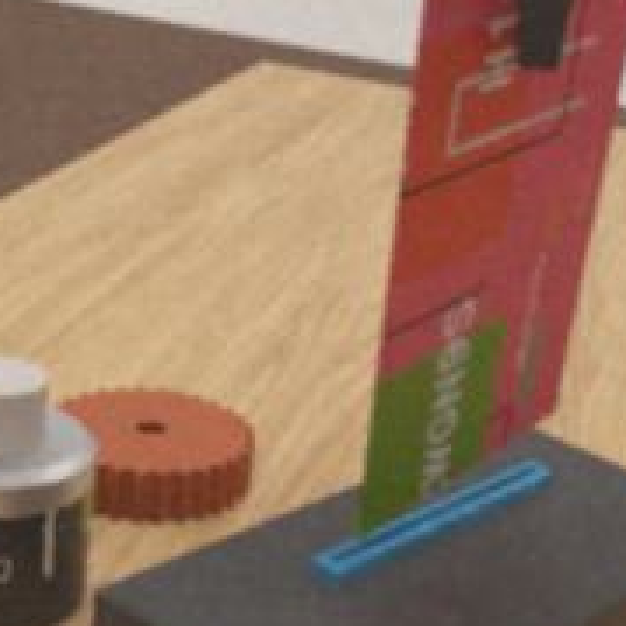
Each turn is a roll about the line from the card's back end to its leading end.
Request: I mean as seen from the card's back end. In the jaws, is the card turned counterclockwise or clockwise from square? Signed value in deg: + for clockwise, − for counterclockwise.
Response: +28
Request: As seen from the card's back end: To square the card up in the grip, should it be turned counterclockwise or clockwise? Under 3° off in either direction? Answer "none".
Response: Counterclockwise
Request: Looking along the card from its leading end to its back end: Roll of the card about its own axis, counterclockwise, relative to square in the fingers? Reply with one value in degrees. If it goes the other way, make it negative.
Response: +28
